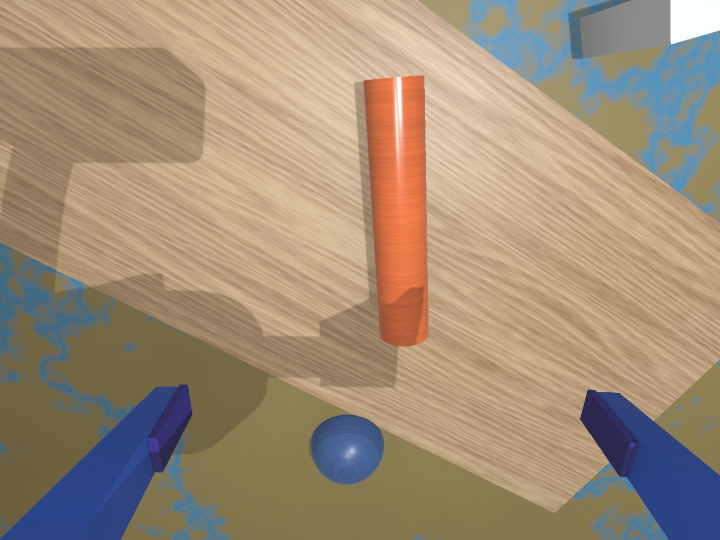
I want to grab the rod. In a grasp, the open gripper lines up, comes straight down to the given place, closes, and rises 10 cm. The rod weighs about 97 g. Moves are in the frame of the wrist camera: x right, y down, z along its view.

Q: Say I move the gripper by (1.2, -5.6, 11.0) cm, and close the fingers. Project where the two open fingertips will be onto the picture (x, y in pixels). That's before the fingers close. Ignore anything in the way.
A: (296, 227) and (498, 231)

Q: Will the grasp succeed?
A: No.

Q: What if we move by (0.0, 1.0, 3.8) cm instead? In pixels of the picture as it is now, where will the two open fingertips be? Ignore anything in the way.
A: (232, 395) and (528, 399)

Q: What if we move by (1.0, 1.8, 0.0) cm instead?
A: (228, 465) and (619, 469)

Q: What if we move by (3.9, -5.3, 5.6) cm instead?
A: (345, 223) and (609, 228)

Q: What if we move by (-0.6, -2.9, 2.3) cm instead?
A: (198, 285) and (527, 291)

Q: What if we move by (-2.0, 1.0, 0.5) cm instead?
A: (124, 428) and (500, 432)

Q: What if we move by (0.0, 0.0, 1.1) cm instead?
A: (205, 387) and (563, 392)

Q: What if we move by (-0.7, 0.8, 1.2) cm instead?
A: (184, 412) and (539, 416)
